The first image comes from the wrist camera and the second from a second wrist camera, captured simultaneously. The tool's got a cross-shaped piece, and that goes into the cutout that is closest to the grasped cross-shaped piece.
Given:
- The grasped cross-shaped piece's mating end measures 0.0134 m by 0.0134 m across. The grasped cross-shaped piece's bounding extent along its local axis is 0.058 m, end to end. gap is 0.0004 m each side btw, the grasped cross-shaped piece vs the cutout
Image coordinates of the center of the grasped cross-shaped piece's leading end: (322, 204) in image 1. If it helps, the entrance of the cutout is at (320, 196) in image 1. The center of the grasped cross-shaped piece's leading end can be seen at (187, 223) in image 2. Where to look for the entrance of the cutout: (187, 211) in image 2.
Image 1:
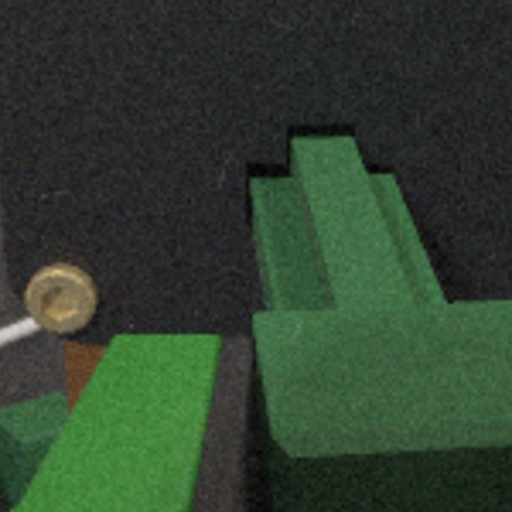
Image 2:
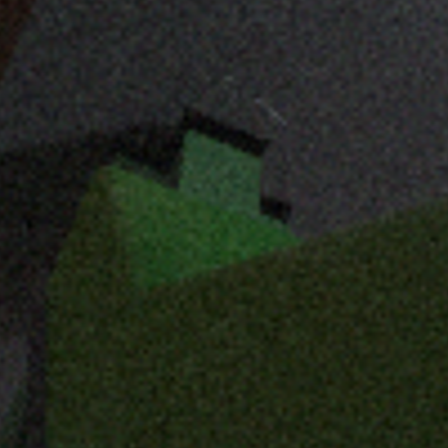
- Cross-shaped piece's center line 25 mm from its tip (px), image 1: (357, 323)
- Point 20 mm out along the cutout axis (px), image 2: (207, 307)
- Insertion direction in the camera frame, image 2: [0.00, -0.40, 0.92]
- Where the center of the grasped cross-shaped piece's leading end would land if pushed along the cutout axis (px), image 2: (185, 214)
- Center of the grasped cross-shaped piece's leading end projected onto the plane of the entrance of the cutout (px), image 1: (322, 197)
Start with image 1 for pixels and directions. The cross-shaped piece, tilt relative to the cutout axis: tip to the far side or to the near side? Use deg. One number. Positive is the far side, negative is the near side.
-4
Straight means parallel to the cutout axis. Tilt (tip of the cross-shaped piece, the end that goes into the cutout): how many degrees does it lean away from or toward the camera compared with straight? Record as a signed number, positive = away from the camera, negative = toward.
-4°
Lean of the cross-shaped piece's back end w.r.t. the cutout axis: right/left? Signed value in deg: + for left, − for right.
-7
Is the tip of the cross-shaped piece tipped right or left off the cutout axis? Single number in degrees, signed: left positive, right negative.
7
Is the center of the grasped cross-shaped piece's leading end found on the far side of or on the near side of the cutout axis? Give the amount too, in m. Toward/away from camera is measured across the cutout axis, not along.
0.0000 m
